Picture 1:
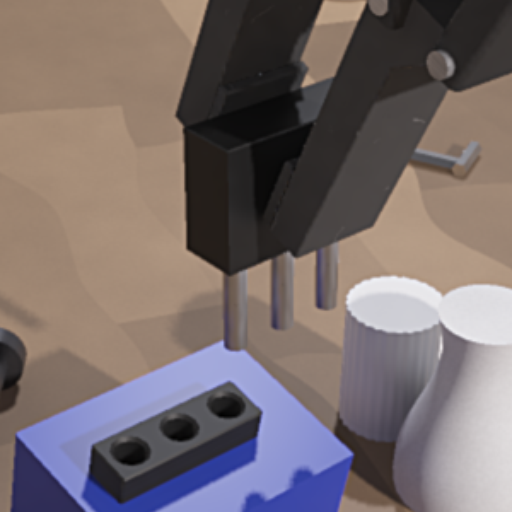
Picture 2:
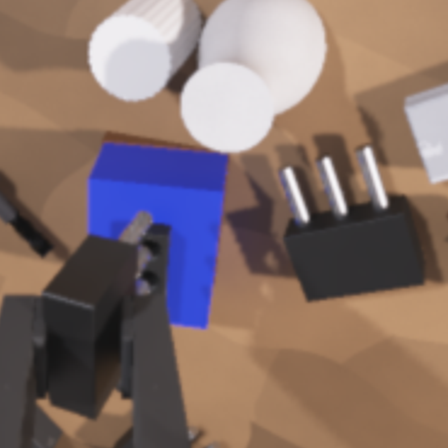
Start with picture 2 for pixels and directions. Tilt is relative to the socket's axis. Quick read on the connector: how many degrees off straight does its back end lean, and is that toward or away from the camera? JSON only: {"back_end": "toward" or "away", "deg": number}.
{"back_end": "away", "deg": 2}
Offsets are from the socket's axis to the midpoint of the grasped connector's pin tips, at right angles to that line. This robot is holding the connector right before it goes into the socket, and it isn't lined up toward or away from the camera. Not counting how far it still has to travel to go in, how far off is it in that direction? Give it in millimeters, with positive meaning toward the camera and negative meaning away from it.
+23 mm
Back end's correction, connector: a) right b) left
a
